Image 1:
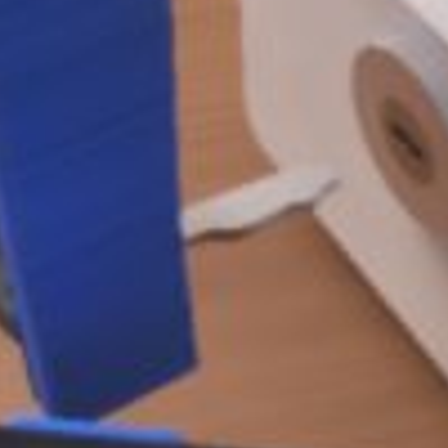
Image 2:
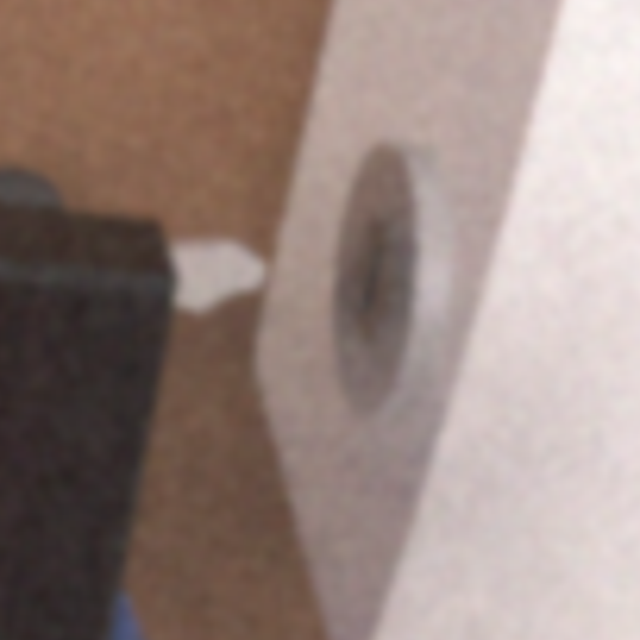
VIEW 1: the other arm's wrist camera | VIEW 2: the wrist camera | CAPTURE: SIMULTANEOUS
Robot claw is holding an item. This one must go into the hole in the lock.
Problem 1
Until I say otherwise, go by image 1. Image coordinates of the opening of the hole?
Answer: (407, 141)
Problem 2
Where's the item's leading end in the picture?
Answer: (335, 177)
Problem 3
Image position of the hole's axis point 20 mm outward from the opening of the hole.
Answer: (278, 204)
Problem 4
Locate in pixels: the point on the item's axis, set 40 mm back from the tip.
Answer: (61, 283)
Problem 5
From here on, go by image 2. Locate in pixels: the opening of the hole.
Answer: (372, 279)
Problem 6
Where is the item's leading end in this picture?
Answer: (259, 271)
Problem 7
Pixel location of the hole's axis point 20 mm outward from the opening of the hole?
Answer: (170, 264)
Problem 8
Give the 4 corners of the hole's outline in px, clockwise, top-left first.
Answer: (378, 242), (383, 254), (367, 315), (362, 303)
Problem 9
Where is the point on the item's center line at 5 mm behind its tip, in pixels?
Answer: (209, 274)
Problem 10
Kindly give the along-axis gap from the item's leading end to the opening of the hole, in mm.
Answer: 11.4 mm
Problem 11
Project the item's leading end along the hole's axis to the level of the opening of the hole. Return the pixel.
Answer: (372, 279)
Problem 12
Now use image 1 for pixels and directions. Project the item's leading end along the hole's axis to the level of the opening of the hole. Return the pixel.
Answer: (407, 142)
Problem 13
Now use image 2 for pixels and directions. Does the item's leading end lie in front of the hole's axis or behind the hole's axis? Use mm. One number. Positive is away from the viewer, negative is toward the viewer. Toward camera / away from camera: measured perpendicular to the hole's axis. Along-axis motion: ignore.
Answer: 0.1
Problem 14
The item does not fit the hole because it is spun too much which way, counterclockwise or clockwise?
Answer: counterclockwise
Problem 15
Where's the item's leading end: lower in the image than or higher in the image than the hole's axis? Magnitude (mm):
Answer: 0.0 mm
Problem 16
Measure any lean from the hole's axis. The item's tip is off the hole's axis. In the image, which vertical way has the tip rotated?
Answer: Up
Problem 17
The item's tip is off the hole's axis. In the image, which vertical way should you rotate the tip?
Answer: Down
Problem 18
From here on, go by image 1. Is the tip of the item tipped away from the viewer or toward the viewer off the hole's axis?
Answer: Away
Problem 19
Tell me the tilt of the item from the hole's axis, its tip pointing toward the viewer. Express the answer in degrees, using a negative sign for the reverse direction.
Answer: -11
